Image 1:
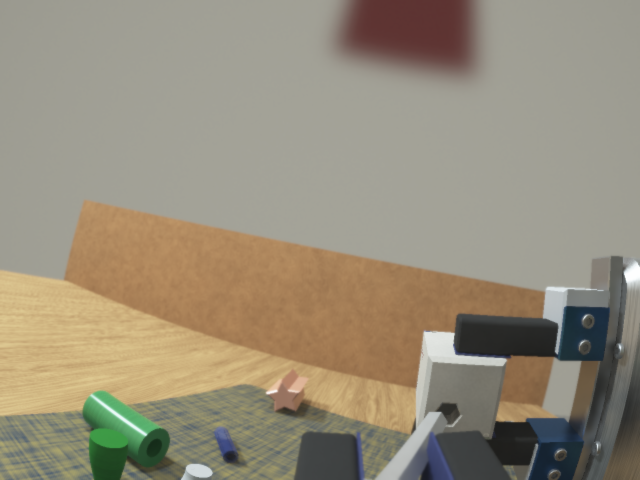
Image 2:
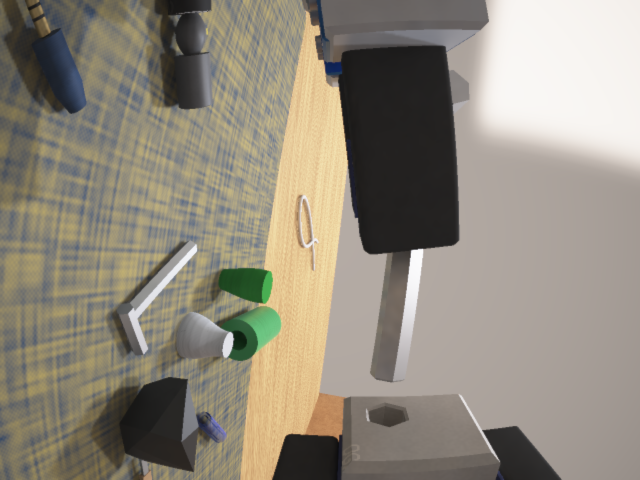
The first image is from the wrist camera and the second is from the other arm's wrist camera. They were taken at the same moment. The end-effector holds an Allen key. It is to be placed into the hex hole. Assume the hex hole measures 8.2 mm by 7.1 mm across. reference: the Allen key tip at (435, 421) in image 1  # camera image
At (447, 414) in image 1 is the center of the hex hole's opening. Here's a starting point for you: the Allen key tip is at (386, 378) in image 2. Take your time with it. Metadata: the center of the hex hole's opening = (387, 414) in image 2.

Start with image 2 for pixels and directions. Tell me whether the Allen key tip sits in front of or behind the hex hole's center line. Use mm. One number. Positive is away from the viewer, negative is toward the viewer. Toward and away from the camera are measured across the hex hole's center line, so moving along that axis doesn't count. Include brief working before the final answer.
Image 2: leading end at (386, 378), hex hole at (387, 414)
Image 1: leading end at (435, 421), hex hole at (447, 414)
Let g be the gap along the axis, d the offset away from image 2's camera, and s the offset to the right in image 2
s ≈ -0.7 mm
In image 2 it looks 7.3 mm out along the axis: 0.84 g + 0.53 d = 7.3
In image 1 it looks -3.9 mm across the axis (right is positive): -0.88 d + 0.48 s = -3.9
Solving: g = 6.1 mm, d = 4.0 mm
So: 4.0
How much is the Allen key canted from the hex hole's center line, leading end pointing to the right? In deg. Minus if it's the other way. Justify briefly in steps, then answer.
Leading end at (386, 378)
20 mm back along its center line: (401, 280)
If it were straight, that would be at (392, 281)
The difference has a component of 8.7 px to the right
At about 5.16 px/mm, that's 8.7 / 5.16 = 1.7 mm
Its rear end leans asin(1.7 / 20) = 5° that way, so its leading end points to the left
So: -5
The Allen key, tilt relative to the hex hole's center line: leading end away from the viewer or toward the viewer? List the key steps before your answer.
If it were straight, the Allen key would be seen about 63° from end-on
It's seen about 77° from end-on
Its rear end leans 77 - 63 = 14° away from the viewer, so its leading end points toward the viewer
So: toward
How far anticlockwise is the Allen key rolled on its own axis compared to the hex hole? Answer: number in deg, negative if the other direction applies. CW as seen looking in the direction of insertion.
10
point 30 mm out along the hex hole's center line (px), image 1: (456, 461)
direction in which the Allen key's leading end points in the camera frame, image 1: [0.45, 0.23, 0.86]
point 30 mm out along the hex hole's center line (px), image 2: (397, 264)
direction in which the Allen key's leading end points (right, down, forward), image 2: [-0.14, 0.98, -0.13]
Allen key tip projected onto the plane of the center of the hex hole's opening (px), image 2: (384, 403)
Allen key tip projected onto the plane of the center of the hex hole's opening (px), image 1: (434, 414)
